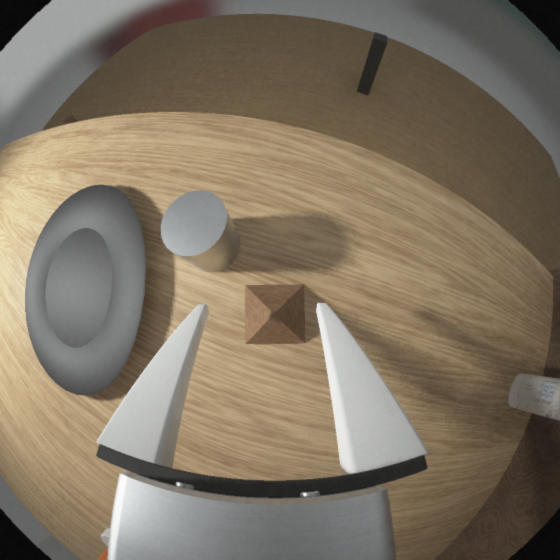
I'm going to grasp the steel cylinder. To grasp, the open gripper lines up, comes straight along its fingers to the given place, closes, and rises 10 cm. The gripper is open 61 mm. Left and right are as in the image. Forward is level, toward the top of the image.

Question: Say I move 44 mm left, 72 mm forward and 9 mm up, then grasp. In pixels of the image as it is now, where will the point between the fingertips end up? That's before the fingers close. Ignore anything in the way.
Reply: (192, 188)

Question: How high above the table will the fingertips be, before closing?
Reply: 59 mm

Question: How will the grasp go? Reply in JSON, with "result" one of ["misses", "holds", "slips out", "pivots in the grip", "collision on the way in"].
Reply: {"result": "misses"}
